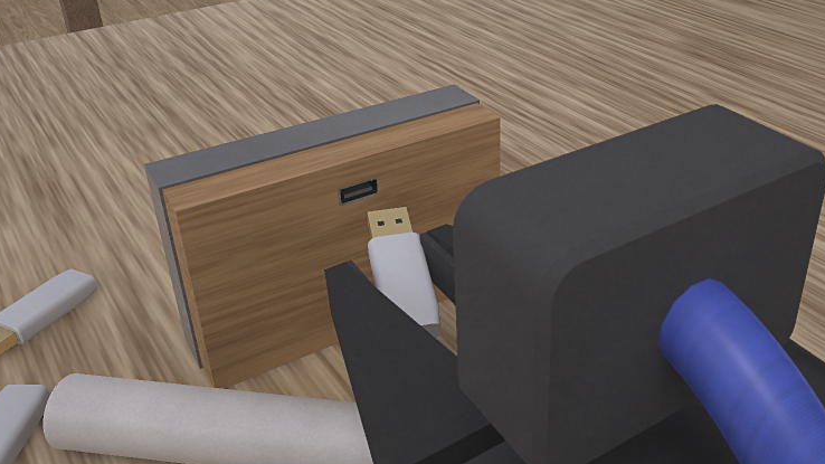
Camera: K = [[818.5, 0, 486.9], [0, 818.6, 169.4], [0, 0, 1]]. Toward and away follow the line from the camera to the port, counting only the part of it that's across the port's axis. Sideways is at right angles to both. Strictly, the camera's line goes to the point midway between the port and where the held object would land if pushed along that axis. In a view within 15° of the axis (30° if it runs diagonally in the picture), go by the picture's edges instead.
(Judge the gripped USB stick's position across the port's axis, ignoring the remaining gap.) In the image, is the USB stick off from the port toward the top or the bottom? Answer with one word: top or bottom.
top

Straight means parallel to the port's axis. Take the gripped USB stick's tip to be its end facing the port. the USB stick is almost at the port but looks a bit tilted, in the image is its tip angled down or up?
its tip is angled up.
